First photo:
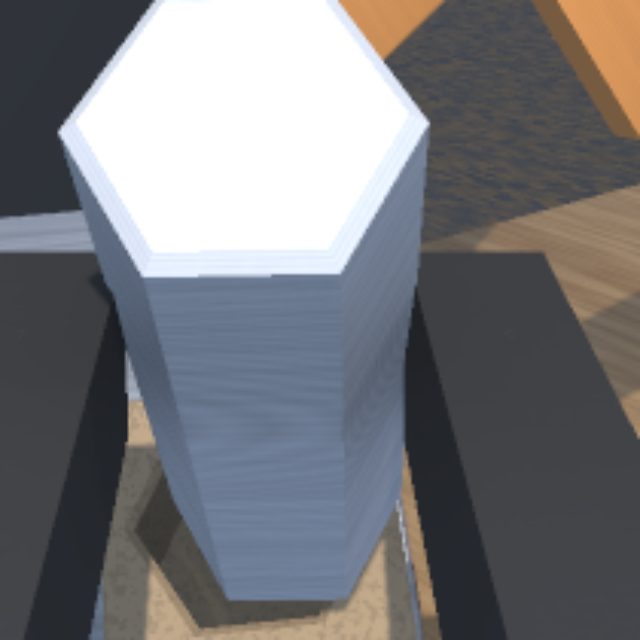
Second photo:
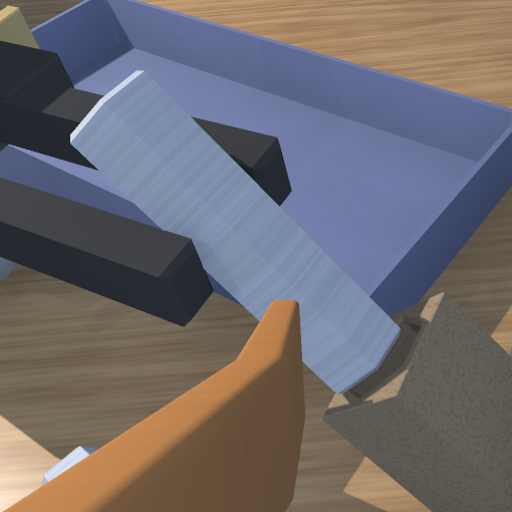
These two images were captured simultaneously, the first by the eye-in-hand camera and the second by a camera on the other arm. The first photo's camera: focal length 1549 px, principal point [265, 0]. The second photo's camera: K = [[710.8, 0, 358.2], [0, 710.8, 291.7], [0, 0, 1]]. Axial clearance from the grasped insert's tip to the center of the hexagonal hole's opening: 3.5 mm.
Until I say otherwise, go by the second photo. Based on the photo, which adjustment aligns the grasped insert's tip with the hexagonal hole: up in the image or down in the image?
Up

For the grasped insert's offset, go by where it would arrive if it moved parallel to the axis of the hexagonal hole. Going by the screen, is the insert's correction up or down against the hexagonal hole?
The correction is up on the screen.

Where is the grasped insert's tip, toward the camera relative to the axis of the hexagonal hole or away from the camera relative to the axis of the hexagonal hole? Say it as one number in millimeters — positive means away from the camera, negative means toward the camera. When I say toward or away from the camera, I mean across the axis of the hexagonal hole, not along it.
-3

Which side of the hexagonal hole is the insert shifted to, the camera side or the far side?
The camera side, 3 mm.

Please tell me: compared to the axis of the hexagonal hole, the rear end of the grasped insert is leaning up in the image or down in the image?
Up

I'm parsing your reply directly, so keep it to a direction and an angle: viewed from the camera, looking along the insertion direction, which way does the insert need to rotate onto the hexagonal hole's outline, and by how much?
counterclockwise 6°

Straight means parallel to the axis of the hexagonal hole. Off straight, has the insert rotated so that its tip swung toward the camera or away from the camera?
Toward the camera

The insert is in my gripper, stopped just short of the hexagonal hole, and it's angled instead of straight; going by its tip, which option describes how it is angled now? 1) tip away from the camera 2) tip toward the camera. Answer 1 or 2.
2

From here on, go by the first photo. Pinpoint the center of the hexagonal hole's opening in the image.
[249, 515]

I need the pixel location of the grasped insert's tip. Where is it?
[287, 500]

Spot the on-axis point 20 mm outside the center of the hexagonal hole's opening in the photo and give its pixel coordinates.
[247, 454]

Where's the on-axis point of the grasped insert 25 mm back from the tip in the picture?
[277, 420]

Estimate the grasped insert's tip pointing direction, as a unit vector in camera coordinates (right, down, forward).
[0.05, 0.57, 0.82]

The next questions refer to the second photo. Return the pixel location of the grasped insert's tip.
[366, 358]

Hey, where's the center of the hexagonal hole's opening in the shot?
[382, 355]

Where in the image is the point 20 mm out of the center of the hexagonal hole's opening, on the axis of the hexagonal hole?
[324, 303]

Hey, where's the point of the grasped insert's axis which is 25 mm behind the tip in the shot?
[294, 288]

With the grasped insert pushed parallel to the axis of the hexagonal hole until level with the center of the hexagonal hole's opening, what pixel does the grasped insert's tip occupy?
[376, 367]

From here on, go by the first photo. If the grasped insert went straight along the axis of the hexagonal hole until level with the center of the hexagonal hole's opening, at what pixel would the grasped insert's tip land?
[286, 510]

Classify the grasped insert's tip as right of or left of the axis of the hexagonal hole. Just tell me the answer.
Right

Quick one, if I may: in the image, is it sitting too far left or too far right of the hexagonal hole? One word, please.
right
